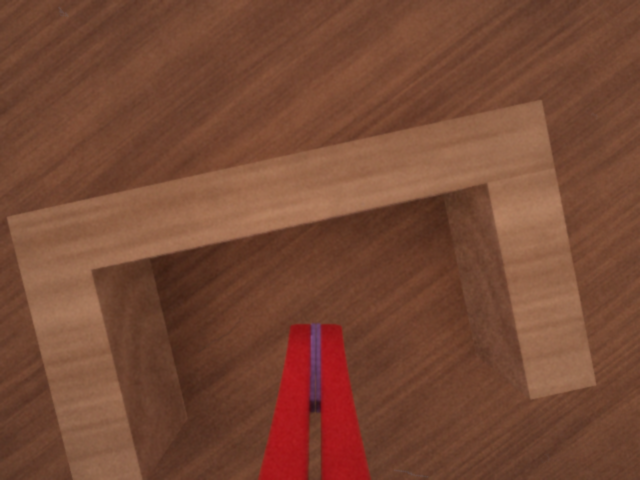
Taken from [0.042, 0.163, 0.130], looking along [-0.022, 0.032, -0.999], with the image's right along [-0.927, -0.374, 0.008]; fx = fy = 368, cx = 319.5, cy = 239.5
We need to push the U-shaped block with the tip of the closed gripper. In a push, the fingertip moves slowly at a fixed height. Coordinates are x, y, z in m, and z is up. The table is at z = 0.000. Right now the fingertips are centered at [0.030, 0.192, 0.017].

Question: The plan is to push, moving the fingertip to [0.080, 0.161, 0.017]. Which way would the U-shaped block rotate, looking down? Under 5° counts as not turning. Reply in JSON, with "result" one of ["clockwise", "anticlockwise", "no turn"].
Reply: {"result": "clockwise"}

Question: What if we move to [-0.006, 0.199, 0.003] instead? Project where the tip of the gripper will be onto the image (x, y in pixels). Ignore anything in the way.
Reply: [404, 373]

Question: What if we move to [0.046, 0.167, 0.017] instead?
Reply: [300, 235]

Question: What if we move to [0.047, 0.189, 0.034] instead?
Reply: [262, 310]

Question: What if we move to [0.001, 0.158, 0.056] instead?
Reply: [512, 277]
